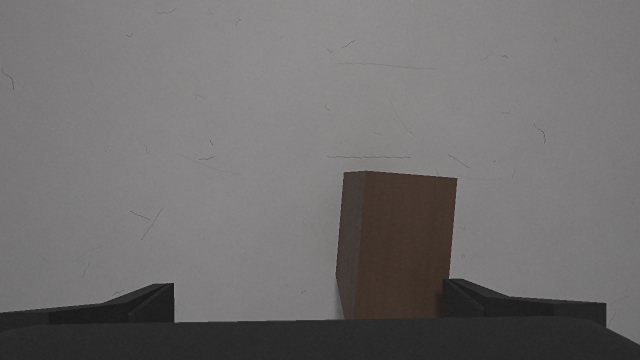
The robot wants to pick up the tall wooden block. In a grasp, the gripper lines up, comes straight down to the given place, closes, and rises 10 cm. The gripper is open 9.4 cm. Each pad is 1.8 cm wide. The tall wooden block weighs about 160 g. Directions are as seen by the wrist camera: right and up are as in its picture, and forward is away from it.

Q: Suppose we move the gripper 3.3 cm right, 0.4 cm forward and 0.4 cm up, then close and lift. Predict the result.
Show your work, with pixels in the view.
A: Open fingertips: (271, 292) and (530, 288)
Their height above the table: 12.1 cm
Way in: clear.
Between the pads: nothing. They close 0.5 cm short of it.
Answer: The fingers miss it, and close on air.
